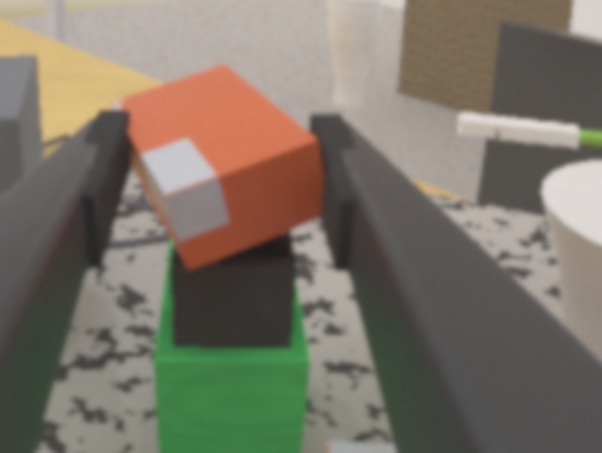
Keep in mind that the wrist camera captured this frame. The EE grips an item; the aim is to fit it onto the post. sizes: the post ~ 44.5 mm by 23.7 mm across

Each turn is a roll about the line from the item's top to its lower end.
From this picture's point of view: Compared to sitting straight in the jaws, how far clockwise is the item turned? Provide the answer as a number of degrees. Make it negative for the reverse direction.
-20

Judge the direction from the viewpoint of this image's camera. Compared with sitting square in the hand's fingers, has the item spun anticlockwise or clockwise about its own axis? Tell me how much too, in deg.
20° anticlockwise

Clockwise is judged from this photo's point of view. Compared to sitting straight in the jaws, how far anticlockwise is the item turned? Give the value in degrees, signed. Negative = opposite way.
20
